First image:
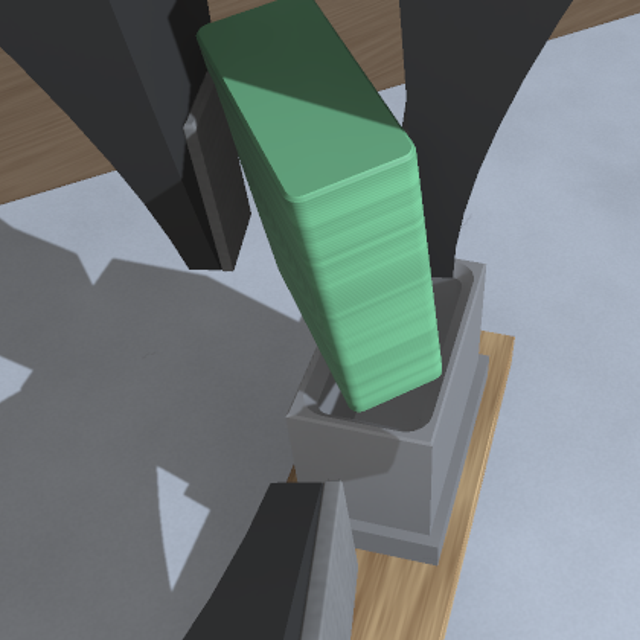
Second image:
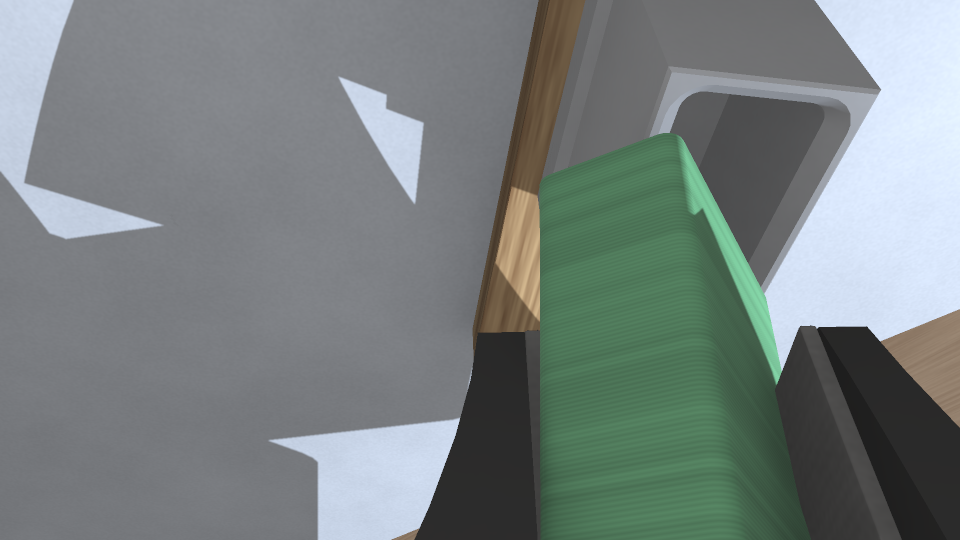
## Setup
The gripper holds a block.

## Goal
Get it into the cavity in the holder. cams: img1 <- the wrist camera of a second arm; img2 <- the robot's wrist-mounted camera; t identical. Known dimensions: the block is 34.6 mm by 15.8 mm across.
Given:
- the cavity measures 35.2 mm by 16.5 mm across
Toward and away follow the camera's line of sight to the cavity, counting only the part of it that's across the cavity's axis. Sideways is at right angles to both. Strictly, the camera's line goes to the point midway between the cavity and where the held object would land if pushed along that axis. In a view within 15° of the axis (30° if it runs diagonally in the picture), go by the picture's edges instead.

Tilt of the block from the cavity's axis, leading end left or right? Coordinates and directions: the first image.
right
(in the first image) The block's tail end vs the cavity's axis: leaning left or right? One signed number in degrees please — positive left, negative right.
6
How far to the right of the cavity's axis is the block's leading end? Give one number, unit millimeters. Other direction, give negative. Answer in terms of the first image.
-6.0
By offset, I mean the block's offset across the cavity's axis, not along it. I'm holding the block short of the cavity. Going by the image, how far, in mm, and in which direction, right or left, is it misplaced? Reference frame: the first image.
6.0 mm, left
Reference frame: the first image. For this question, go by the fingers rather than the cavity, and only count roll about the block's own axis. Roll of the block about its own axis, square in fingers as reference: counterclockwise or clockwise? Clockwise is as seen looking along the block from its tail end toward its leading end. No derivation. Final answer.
counterclockwise
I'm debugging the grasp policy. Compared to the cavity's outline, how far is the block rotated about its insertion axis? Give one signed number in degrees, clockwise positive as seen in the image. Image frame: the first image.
-39°
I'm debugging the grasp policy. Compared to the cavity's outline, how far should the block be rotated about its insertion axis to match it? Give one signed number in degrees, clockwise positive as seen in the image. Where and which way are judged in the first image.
39°
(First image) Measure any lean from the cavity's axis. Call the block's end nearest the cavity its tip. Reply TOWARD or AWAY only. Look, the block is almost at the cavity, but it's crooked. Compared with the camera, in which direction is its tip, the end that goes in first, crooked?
AWAY
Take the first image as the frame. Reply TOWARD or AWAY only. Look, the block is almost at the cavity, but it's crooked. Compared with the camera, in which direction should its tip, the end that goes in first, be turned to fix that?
TOWARD
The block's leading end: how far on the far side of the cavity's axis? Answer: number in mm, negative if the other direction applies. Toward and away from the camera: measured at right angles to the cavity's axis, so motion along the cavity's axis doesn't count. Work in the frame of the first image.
1.4
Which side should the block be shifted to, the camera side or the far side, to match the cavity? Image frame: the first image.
The camera side, 1.4 mm.
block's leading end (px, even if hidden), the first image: [356, 316]
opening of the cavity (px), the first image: [394, 332]
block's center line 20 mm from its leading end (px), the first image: [335, 233]
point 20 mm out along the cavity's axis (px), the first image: [391, 238]
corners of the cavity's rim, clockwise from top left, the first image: [375, 255], [464, 271], [416, 424], [312, 403]
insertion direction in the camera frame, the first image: [-0.04, 0.62, 0.78]
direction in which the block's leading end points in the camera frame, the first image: [0.05, 0.51, 0.86]
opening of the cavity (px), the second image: [707, 232]
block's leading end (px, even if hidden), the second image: [661, 245]
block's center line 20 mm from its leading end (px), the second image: [680, 398]
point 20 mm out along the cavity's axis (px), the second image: [755, 363]
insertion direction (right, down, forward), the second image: [-0.04, -0.70, 0.71]
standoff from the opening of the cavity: 2.5 mm
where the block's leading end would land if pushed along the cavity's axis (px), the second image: [657, 231]
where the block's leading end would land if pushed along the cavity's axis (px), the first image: [357, 327]
